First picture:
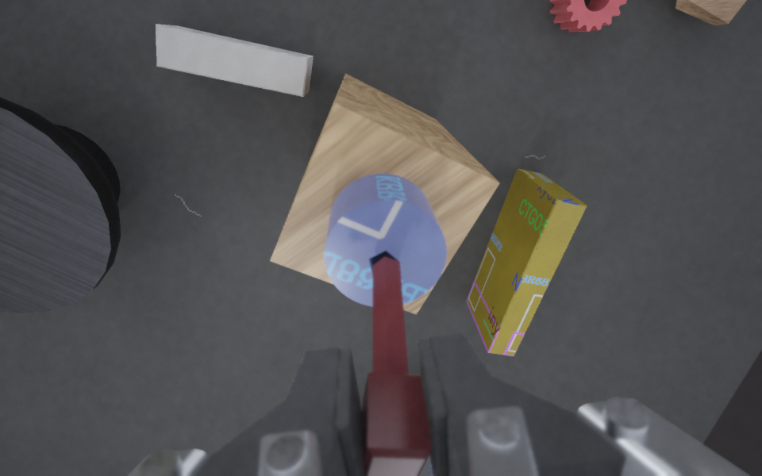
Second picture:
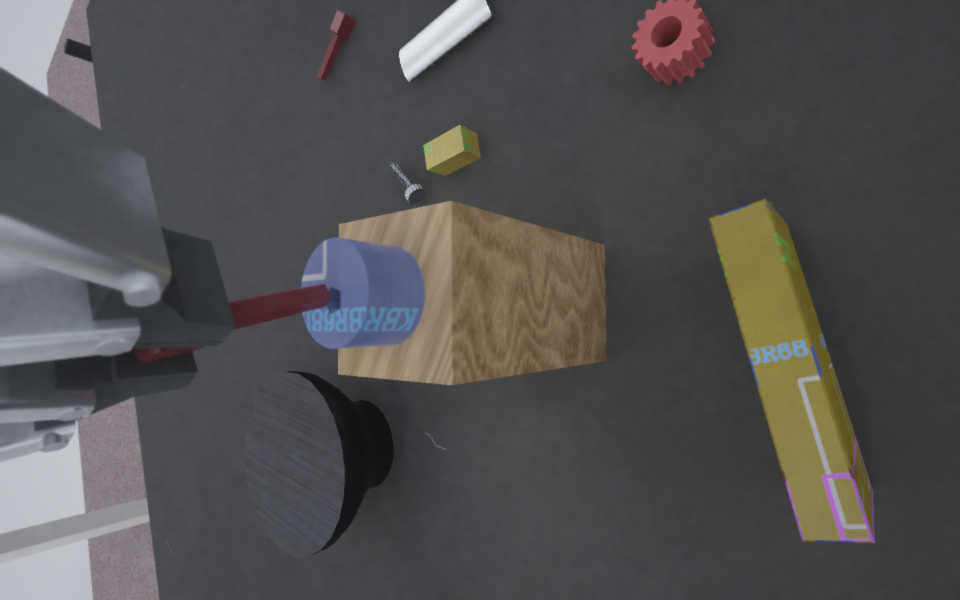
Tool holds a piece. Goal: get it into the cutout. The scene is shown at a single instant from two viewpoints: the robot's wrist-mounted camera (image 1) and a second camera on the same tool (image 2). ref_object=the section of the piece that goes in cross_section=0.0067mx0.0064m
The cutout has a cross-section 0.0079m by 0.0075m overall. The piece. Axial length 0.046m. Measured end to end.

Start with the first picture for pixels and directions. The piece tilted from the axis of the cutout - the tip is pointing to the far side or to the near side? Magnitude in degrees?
13° to the near side

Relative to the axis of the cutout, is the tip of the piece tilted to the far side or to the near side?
Near side

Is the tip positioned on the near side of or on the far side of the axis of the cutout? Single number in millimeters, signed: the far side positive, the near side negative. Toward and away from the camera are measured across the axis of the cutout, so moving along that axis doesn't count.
-1

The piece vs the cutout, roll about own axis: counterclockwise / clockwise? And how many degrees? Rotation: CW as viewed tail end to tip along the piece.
18° counterclockwise

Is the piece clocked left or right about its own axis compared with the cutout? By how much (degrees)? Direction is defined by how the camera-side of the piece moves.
18° left

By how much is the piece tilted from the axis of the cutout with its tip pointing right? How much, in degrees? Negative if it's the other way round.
4

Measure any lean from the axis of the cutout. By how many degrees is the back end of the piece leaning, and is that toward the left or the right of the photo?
4°, toward the left.

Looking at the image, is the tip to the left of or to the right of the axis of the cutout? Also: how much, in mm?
1 mm right

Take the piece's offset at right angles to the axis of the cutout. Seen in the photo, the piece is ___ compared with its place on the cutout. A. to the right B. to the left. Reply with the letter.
A

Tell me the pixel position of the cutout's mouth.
(383, 264)

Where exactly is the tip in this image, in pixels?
(387, 267)

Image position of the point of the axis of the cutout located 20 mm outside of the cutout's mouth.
(389, 312)

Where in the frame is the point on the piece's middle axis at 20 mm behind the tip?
(389, 334)

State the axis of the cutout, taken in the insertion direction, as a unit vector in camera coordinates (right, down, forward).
[-0.05, -0.45, 0.89]

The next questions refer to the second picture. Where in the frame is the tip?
(322, 294)

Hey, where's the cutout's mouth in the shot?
(333, 300)

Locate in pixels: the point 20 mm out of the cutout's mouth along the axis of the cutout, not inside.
(264, 297)

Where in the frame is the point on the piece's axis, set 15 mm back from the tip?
(273, 305)

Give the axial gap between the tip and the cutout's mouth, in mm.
3

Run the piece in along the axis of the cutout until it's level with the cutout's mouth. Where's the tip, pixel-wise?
(333, 295)

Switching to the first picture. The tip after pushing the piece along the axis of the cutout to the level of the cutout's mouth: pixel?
(386, 260)
